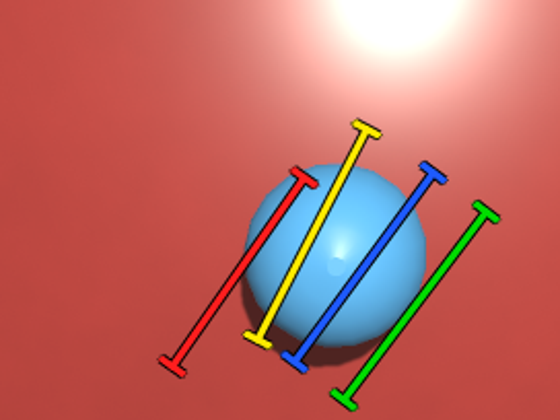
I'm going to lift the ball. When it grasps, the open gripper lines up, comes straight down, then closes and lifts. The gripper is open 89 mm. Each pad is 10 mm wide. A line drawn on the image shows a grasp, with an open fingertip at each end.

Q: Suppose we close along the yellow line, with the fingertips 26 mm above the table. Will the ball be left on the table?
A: No.
